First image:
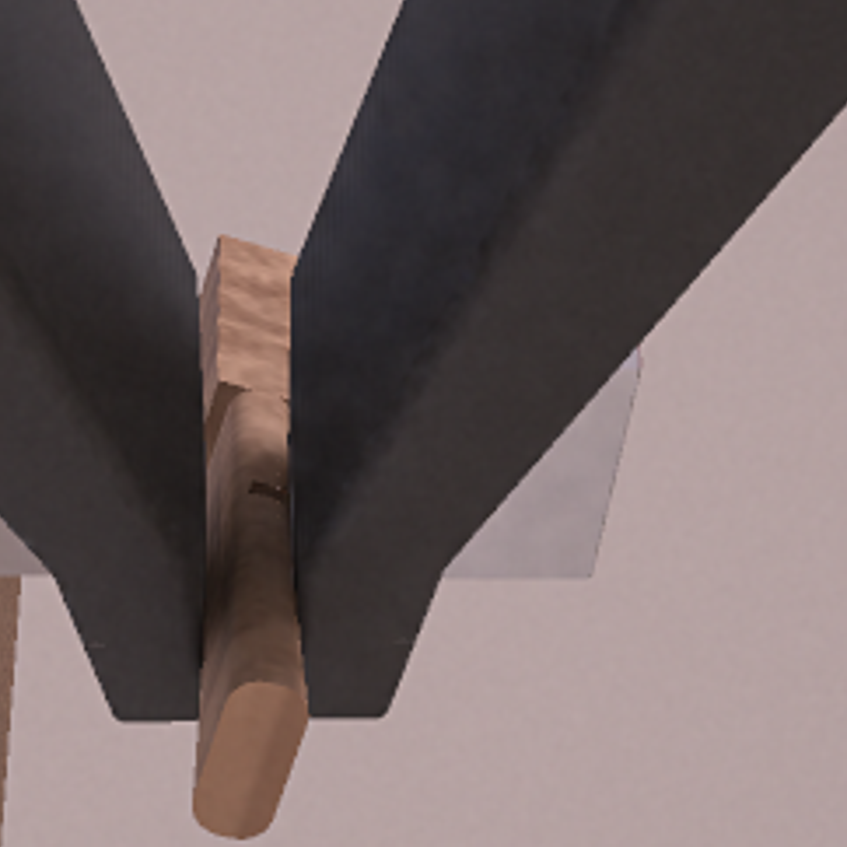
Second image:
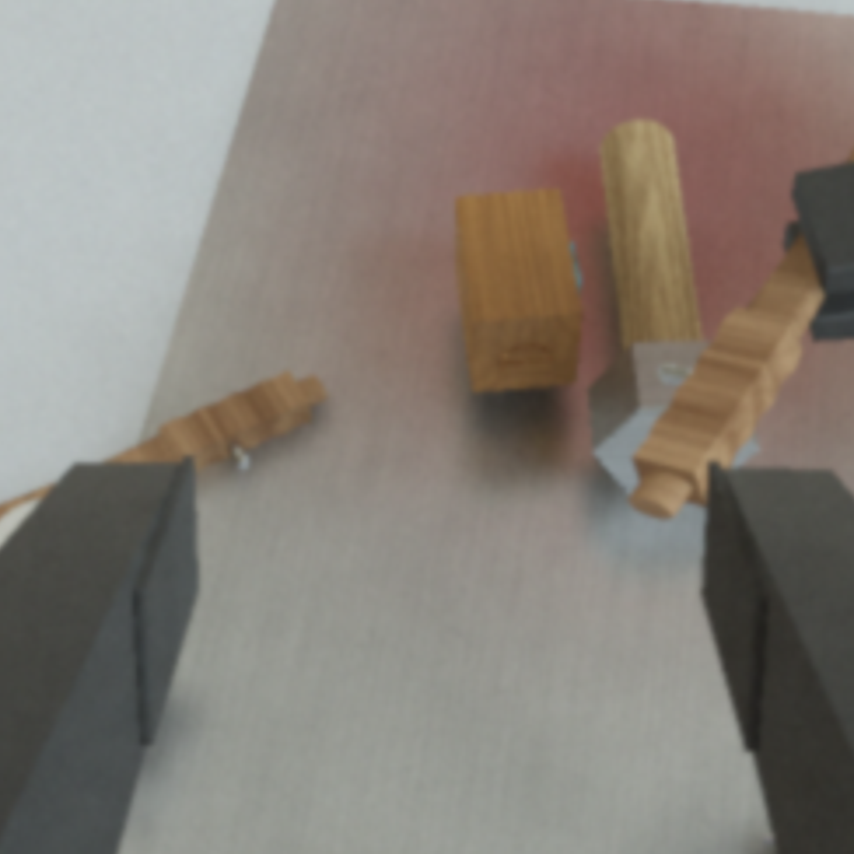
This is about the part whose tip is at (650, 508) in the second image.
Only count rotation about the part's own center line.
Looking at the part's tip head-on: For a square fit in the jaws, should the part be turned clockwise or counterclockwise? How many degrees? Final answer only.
18° clockwise
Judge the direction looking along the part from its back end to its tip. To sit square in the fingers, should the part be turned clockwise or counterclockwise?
Counterclockwise
